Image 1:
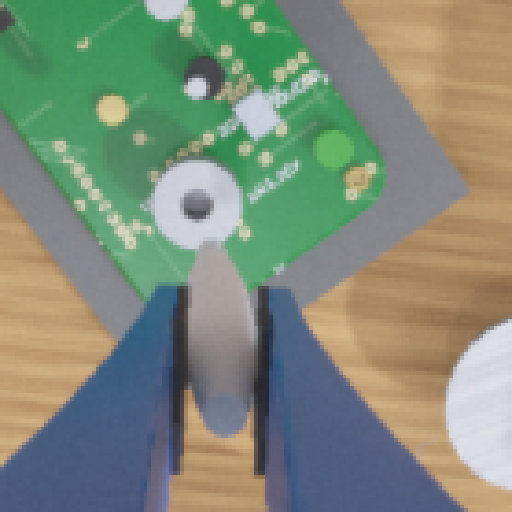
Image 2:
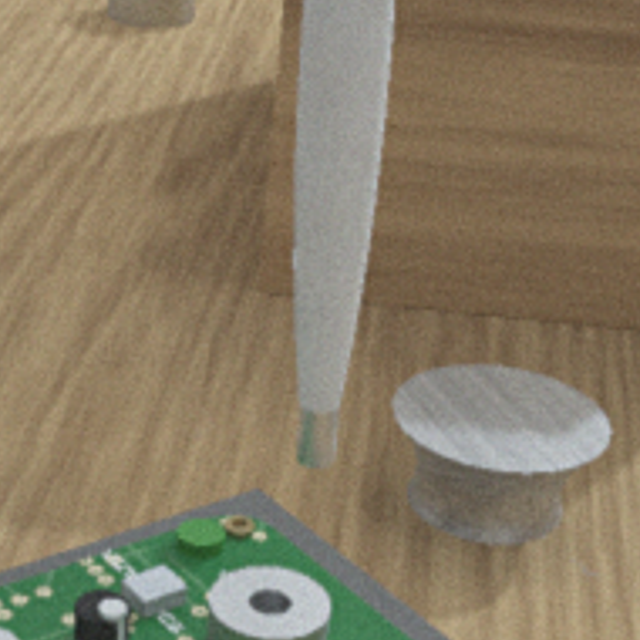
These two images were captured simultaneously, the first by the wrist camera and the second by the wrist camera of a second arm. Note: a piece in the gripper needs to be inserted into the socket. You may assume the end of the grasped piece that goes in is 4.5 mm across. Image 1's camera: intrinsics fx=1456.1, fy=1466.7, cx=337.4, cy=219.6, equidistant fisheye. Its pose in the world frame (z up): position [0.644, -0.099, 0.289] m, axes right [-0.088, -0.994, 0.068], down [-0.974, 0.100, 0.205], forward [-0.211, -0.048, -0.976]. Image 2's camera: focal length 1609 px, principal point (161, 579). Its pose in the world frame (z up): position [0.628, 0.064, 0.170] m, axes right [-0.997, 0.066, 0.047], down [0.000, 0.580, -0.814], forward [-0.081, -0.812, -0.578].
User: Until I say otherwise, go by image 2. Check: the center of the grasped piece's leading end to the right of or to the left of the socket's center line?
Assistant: right
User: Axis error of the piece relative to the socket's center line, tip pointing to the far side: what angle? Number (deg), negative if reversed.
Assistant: -2
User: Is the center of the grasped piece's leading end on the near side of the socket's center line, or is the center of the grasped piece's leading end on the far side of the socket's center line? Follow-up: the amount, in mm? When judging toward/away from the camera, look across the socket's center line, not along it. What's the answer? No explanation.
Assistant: far side, 3.0 mm
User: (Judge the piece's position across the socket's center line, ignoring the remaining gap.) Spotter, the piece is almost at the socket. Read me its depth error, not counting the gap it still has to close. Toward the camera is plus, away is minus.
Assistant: -3.0 mm
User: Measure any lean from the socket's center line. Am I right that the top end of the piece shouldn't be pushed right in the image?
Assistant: No
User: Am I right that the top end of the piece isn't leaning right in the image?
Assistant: Yes
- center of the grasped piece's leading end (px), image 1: (211, 253)
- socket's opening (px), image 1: (196, 205)
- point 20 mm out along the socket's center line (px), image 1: (193, 231)
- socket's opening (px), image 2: (270, 601)
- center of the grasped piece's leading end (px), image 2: (315, 459)
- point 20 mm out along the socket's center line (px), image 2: (285, 456)
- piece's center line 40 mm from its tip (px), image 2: (341, 108)
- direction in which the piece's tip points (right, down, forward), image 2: [-0.01, 0.83, 0.55]
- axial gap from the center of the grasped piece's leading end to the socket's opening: 18.3 mm
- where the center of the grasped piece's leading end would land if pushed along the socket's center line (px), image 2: (299, 590)
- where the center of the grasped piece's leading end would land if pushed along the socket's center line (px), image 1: (213, 227)
